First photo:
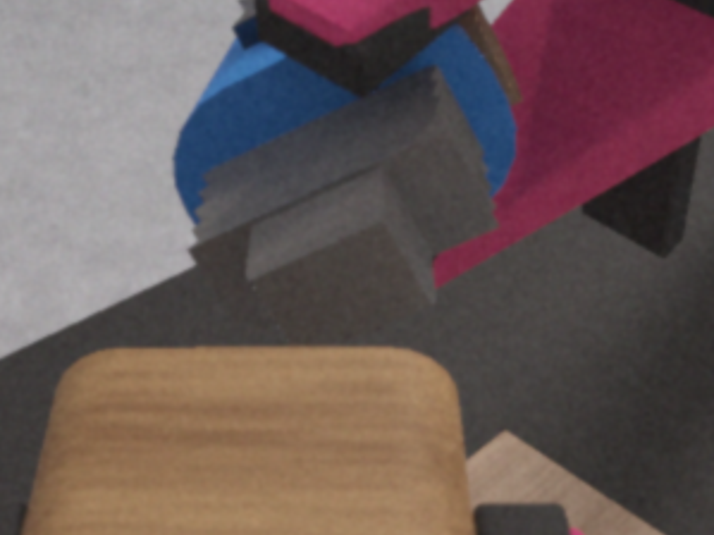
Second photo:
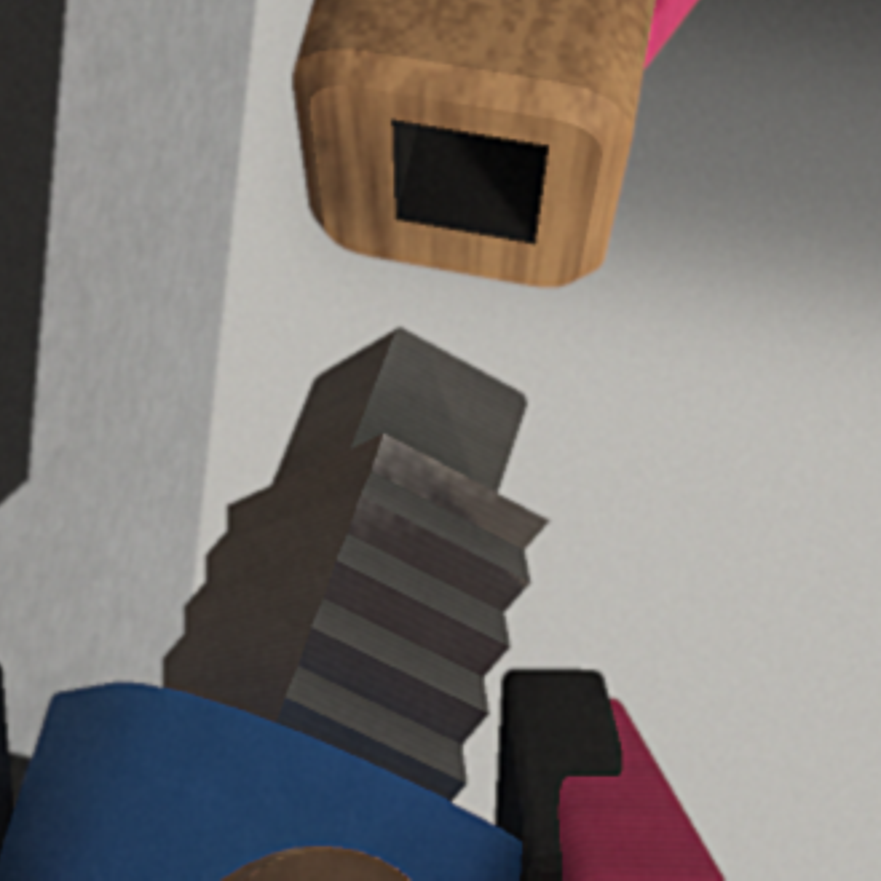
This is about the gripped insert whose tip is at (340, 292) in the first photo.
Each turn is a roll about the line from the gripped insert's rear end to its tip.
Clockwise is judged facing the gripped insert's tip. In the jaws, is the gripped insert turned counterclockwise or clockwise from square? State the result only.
counterclockwise
